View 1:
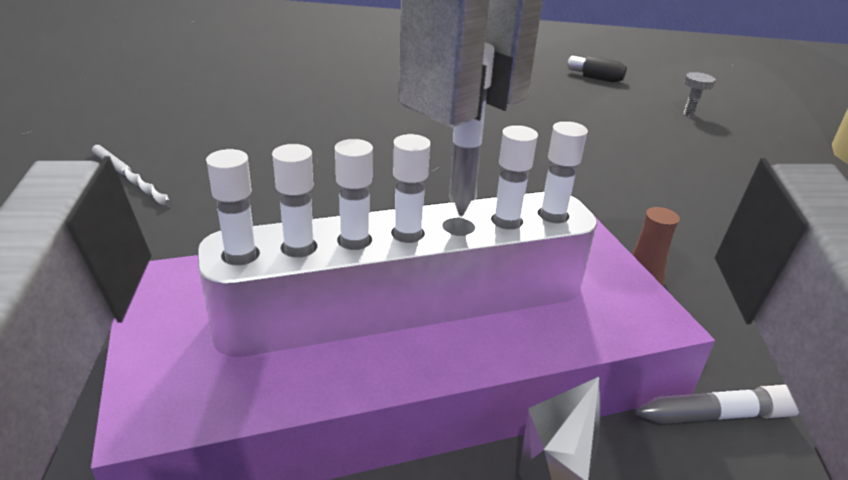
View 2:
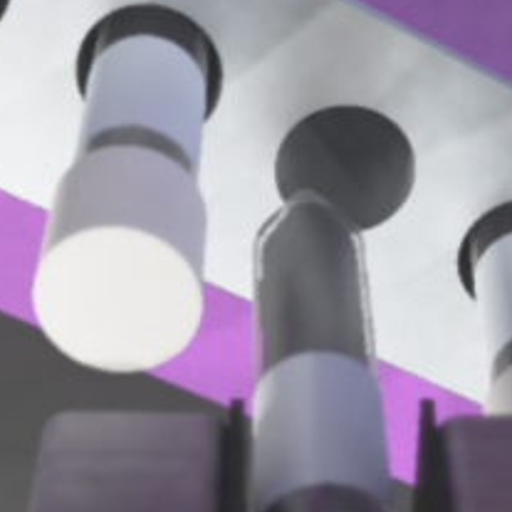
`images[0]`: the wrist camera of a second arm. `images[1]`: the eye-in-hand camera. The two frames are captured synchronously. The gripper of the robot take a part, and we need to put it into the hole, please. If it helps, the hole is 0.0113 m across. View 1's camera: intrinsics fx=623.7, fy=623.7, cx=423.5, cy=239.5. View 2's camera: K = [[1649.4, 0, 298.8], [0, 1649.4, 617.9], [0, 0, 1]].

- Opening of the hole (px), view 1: (458, 226)
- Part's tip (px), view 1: (460, 217)
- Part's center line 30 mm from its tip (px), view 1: (467, 133)
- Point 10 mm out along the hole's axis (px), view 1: (461, 199)
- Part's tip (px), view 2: (305, 201)
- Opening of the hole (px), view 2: (345, 171)
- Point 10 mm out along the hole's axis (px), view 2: (348, 236)
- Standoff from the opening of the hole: 1.2 mm
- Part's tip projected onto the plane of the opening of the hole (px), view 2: (305, 194)
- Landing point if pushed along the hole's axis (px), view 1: (460, 220)

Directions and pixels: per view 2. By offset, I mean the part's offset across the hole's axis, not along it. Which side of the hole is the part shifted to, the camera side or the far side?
The far side, 1.9 mm.

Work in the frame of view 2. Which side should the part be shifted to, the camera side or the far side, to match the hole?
The camera side, 1.9 mm.

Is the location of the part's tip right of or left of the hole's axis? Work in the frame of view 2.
Left

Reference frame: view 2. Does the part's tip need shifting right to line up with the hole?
Yes

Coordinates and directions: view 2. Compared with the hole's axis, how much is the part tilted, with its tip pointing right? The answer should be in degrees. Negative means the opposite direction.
-1.4

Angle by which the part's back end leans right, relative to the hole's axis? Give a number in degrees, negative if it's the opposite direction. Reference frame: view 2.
1.4

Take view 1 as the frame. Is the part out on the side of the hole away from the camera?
Yes

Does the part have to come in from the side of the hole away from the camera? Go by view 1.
Yes
